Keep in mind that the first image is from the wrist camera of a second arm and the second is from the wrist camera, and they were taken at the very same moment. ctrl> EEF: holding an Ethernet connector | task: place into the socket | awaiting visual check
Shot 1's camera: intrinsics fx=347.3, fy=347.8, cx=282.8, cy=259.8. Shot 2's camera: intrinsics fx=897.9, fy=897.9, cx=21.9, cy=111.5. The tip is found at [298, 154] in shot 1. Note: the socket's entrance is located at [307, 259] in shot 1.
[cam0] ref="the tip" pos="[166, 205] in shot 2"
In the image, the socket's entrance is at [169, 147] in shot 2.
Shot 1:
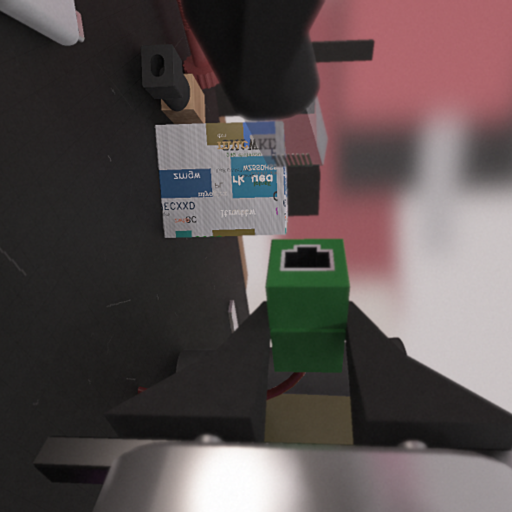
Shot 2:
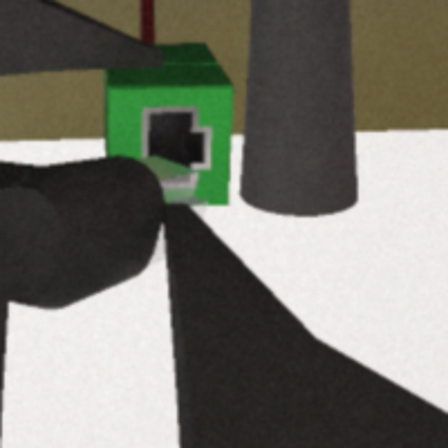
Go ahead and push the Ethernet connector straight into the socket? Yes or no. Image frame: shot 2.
No. Tilt the Ethernet connector's tail end 22° right and 21° away from the camera, pivoting on its tip. Turn it 13° counterclockwise, as seen from its tail end. Shift the Ethernet connector 3 mm right and 2 mm away from the camera. Then slide it straight in.
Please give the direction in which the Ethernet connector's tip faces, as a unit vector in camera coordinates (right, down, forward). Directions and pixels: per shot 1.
[0.29, 0.39, 0.88]
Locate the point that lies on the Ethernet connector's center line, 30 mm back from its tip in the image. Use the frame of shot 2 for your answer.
[56, 235]
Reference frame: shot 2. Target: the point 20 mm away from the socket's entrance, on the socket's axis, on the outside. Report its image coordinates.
[182, 189]
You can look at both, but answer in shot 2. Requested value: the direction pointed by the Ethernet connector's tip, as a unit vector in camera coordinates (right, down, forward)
[0.52, -0.02, 0.86]
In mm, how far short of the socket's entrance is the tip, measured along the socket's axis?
30 mm
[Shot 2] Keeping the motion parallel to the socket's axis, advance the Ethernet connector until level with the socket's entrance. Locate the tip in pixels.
[150, 137]
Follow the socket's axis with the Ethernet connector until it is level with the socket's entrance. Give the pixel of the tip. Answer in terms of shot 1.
[300, 267]
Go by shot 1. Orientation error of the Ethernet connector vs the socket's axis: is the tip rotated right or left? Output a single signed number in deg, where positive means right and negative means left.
13
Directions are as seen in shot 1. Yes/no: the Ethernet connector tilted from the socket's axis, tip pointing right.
yes
